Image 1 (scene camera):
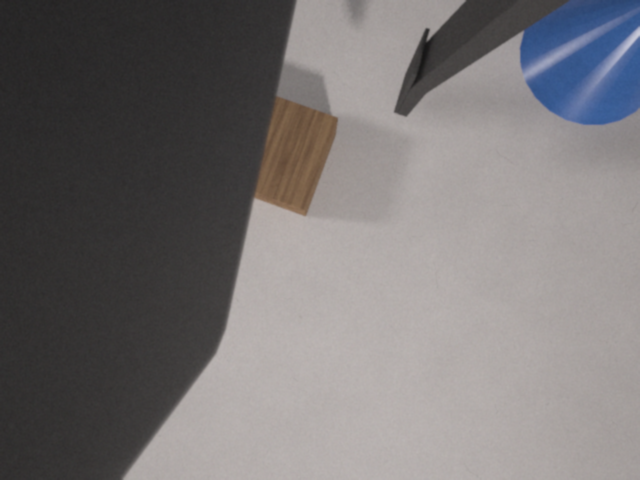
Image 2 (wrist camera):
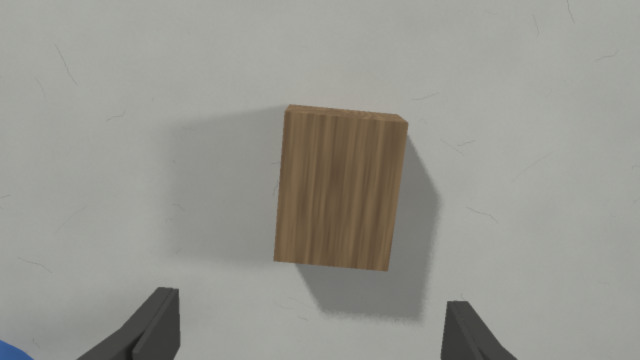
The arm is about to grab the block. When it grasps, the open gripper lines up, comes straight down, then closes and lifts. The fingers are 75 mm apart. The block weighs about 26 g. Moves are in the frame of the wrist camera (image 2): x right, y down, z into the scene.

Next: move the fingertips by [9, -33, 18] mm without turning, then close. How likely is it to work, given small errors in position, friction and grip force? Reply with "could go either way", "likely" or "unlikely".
could go either way
